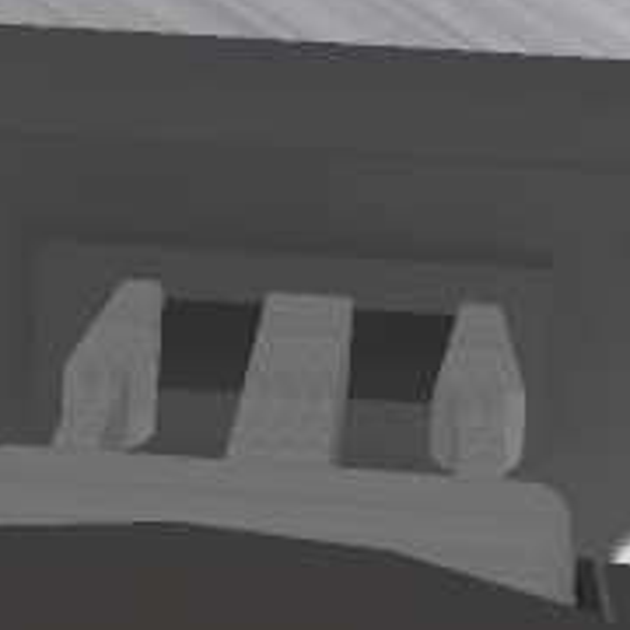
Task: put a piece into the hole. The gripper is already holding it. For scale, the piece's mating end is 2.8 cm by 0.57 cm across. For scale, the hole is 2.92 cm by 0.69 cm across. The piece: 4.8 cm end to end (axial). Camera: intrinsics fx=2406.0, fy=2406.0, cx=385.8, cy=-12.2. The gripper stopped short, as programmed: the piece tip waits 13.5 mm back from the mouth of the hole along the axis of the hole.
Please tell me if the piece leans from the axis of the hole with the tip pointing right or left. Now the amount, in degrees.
right, 2.2 degrees

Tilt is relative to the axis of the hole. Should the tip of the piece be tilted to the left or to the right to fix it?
The tip should be tilted to the left.

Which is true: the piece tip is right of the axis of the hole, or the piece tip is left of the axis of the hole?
right

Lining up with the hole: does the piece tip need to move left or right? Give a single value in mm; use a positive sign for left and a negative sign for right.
1.1

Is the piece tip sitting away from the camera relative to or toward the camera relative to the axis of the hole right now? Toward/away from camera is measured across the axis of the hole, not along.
toward

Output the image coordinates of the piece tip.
x=309, y=332

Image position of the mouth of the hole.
x=290, y=350

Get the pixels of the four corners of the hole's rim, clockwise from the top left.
x=89, y=294, x=496, y=317, x=489, y=406, x=86, y=384

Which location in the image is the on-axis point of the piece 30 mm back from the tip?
x=268, y=532

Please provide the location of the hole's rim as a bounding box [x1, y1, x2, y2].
[86, 294, 496, 406]

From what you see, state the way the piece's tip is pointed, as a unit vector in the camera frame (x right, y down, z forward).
[0.04, -0.22, 0.97]

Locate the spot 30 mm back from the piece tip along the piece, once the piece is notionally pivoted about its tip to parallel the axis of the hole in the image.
x=290, y=533

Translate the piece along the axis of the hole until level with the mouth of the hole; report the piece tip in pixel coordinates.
x=315, y=263
